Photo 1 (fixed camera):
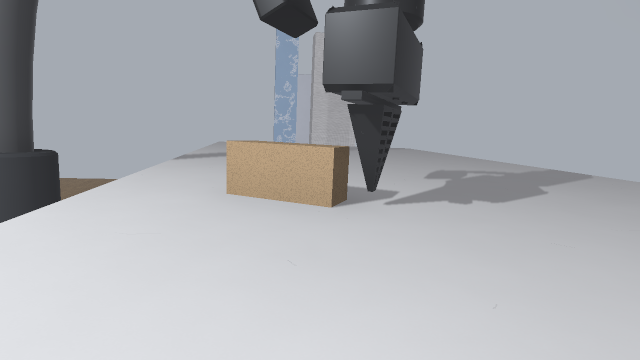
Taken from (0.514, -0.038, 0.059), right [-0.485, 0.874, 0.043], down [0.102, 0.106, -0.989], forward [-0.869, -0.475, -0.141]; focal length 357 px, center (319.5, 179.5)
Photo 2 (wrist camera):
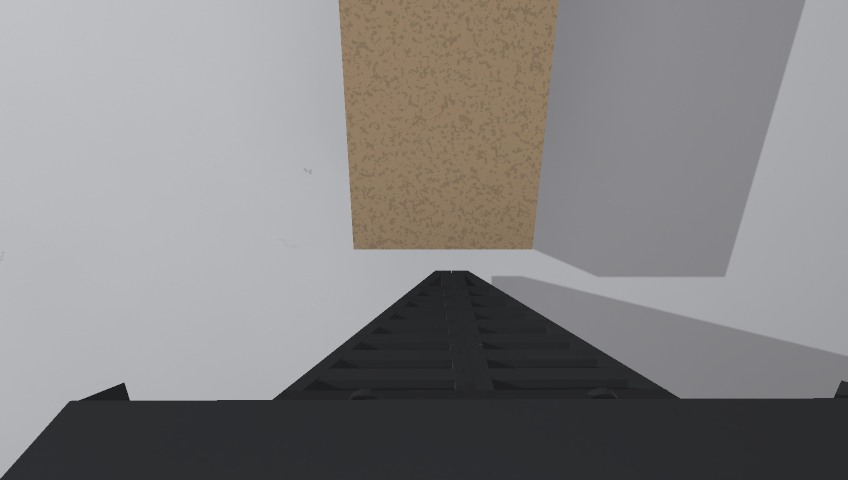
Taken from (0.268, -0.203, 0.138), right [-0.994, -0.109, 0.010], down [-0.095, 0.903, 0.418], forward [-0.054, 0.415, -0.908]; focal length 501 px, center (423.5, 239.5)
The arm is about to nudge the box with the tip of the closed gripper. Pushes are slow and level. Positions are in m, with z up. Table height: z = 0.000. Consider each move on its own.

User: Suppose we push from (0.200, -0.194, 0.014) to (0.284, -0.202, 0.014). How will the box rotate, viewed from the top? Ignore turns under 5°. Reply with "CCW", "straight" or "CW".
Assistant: CW

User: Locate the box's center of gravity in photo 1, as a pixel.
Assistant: (287, 170)

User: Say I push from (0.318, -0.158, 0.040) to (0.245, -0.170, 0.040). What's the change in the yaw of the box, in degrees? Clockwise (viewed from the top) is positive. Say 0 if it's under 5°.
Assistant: -34

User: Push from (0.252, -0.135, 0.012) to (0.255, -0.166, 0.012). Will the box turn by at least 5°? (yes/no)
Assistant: no

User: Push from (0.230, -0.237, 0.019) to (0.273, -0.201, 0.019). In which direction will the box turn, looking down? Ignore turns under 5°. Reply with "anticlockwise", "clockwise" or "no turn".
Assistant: anticlockwise

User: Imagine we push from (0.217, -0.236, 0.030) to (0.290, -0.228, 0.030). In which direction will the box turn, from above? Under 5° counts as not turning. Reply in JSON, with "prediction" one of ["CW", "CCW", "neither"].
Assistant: {"prediction": "CCW"}

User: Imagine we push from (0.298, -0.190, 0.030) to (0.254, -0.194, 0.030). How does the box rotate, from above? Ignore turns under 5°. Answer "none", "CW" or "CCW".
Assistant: CCW

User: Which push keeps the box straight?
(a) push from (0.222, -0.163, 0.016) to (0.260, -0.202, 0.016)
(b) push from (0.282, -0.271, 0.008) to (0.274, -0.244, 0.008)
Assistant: (b)
